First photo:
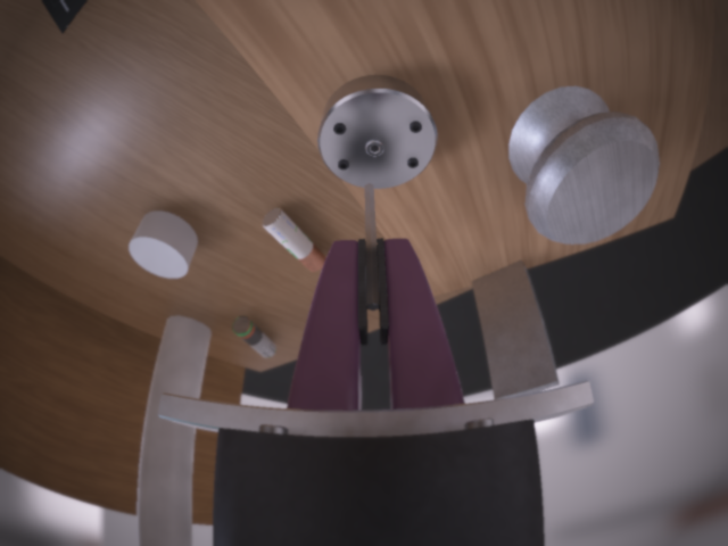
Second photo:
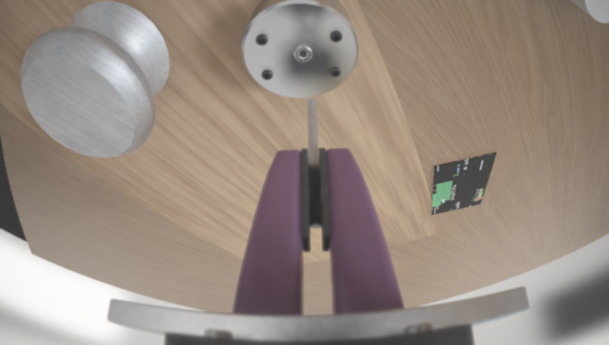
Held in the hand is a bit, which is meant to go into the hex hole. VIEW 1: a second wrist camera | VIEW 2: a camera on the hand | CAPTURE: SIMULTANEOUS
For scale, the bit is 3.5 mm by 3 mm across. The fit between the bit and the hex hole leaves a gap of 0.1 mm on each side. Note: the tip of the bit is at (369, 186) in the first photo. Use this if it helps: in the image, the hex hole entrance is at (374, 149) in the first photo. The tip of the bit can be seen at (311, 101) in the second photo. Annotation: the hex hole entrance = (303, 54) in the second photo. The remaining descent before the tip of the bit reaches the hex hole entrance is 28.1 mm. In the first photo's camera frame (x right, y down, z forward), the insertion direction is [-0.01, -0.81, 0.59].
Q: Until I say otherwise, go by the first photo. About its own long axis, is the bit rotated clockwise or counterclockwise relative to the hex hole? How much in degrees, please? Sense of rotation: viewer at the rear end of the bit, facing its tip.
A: Unclear from this view: probably between 10° clockwise and 23° counterclockwise. A closer look or another angle would help.
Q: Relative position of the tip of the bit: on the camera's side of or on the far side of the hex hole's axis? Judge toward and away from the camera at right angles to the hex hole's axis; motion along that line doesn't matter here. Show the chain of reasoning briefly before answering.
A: The first photo: tip at (369, 186), hex hole at (374, 149)
The second photo: tip at (311, 101), hex hole at (303, 54)
Let g be the gap along the axis, d the offset away from the first photo's camera, and s the offset to the right in the first photo
s ≈ -2.8 mm
In the first photo it looks 12.6 mm out along the axis: 0.53 g + 0.85 d + 0.02 s = 12.6
In the second photo it looks 16.6 mm out along the axis: 0.51 g - 0.86 d + 0.06 s = 16.6
Solving: g = 28.3 mm, d = -2.7 mm
Answer: Camera's side
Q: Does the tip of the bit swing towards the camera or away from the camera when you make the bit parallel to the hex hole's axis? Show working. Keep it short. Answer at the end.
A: Tip at (369, 186)
30 mm back along its center line: (371, 254)
If it were straight, that would be at (371, 257)
The difference has a component of 3.3 px towards the camera
At about 2.26 px/mm, that's 3.3 / 2.26 = 1.5 mm
Its rear end leans asin(1.5 / 30) = 3° that way, so its tip points away from the camera
Answer: Towards
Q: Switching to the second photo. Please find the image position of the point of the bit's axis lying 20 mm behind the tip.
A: (313, 145)
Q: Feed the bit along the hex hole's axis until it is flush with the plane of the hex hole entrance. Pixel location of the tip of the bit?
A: (310, 59)
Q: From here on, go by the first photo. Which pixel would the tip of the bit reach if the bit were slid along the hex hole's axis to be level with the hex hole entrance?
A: (367, 144)
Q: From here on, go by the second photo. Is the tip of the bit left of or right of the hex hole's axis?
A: Right
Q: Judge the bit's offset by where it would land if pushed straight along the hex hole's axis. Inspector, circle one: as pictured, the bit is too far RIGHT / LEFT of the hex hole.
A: Right
